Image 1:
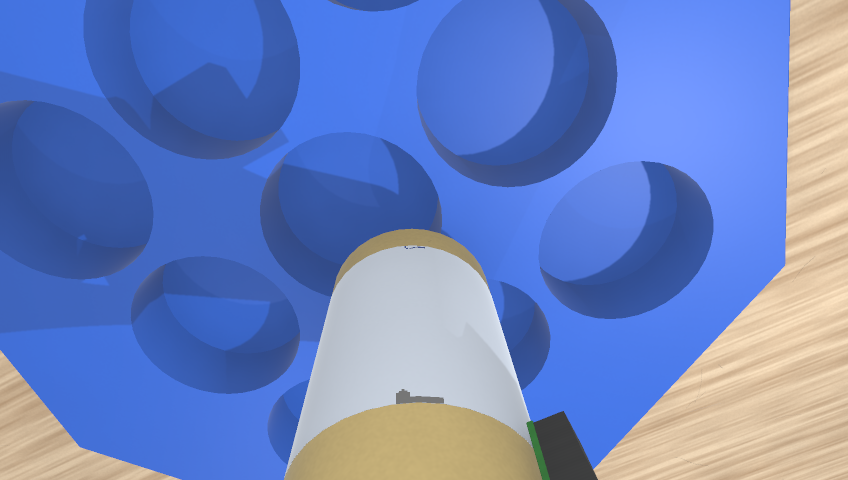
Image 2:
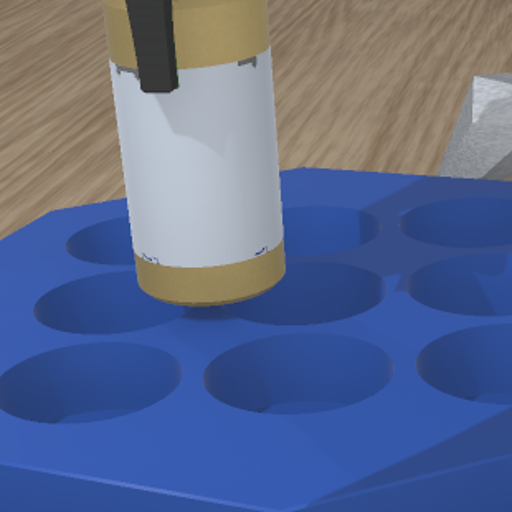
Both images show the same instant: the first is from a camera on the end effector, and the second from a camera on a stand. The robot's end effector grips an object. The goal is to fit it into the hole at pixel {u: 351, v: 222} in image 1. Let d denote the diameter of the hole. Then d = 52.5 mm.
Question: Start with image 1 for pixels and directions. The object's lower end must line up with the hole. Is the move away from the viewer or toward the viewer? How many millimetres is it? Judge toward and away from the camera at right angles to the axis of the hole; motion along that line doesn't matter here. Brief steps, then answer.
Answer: Image 1: leading end at (411, 296), hole at (351, 222)
Image 2: leading end at (212, 279), hole at (302, 292)
Let g be the gap along the axis, d the offset away from image 1's camera, and s the offset to the right in image 1
s ≈ 19.7 mm
In image 1 it looks 16.7 mm out along the axis: 0.4 g + 0.9 d - 0.16 s = 16.7
In image 2 it looks 5.5 mm out along the axis: 0.93 g + 0.28 d - 0.24 s = 5.5
Solving: g = 5.0 mm, d = 19.8 mm
Answer: Toward, 19.8 mm
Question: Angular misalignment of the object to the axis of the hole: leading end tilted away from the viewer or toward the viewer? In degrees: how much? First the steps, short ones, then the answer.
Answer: If it were straight, the object would be seen about 31° from end-on
It's seen about 31° from end-on
Its back end leans 31 - 31 = 0°
Answer: 0 deg
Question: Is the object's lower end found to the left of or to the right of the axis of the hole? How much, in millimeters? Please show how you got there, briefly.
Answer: Leading end at (411, 296), hole at (351, 222)
Gap along the axis ≈ 5.2 mm
Pushed straight in, it lands at (411, 287)
Its miss has a component of 65.8 px to the right
Scale that way ≈ 3.35 px/mm
Offset = 65.8 / 3.35 = 19.6 mm
Answer: Right, 19.6 mm
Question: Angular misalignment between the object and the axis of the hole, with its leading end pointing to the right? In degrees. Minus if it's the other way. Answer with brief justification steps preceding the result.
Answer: Leading end at (411, 296)
50 mm back along its center line: (414, 421)
If it were straight, that would be at (412, 421)
The difference has a component of 1.8 px to the right
At about 4.8 px/mm, that's 1.8 / 4.8 = 0.4 mm
Its back end leans asin(0.4 / 50) = 0° that way
Answer: 0
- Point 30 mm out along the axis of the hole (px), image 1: (338, 271)
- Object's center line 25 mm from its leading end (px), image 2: (204, 201)
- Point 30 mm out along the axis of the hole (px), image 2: (297, 197)
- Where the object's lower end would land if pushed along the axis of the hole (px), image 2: (213, 295)
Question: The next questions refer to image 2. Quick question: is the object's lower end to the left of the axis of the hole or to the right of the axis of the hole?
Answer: Left
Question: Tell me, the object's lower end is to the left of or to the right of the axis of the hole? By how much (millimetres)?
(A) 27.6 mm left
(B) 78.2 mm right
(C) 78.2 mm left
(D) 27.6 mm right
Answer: A
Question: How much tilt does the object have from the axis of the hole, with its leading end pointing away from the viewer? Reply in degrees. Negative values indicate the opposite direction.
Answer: 0
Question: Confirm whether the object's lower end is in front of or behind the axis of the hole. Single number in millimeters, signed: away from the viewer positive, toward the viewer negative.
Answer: 2.8
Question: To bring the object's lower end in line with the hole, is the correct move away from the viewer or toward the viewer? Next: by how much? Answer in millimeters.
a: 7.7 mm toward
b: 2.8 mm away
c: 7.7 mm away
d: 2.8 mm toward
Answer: d
